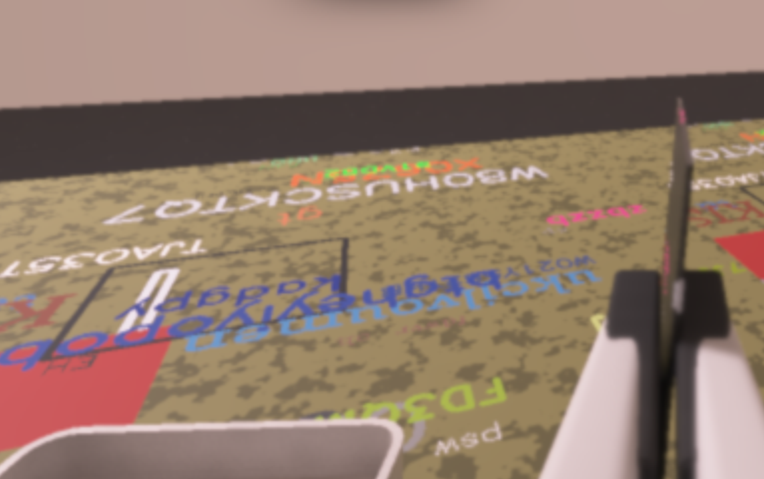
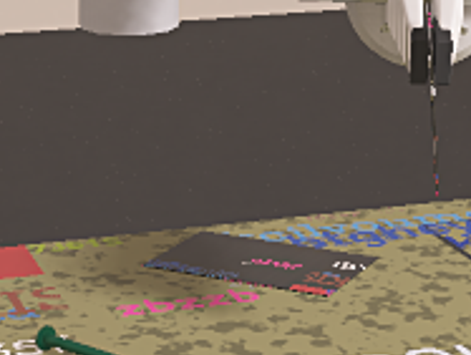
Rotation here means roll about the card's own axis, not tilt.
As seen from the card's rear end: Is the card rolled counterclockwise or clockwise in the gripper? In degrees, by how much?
5 degrees clockwise
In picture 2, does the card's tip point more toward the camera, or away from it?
toward
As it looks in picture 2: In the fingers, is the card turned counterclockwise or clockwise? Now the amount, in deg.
5 degrees counterclockwise
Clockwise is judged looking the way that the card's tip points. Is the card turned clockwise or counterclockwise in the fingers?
clockwise
